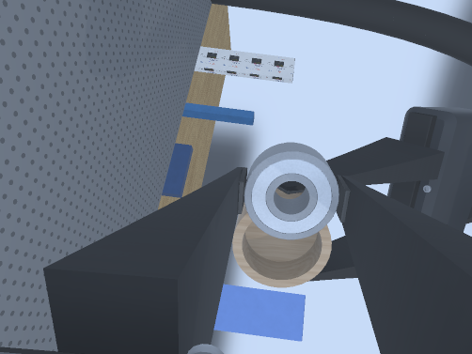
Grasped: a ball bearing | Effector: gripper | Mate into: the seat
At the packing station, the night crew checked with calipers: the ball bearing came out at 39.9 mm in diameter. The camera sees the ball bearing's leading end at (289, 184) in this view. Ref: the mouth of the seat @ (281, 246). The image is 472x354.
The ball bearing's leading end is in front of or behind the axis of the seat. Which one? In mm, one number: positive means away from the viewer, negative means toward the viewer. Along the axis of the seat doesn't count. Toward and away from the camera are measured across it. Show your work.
Leading end at (289, 184), seat at (281, 246)
Gap along the axis ≈ 0.1 mm
Pushed straight in, it lands at (289, 184)
Its miss has a component of 61.6 px toward the viewer
Scale that way ≈ 1.87 px/mm
Offset = 61.6 / 1.87 = 32.9 mm
So: -32.9

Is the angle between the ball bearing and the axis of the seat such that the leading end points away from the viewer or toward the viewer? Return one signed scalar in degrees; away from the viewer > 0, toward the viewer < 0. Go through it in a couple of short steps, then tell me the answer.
If it were straight, the ball bearing would be seen about 19° from end-on
It's seen about 19° from end-on
Its rear end leans 19 - 19 = 0°
So: 0
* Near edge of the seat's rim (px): (278, 210)
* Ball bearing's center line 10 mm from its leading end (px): (290, 191)
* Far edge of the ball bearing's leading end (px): (292, 222)
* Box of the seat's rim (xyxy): [242, 209, 321, 280]
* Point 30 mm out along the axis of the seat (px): (283, 282)
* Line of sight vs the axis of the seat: 30°
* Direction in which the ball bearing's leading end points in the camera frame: [0.03, -0.34, 0.94]
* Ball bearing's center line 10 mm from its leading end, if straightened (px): (290, 191)
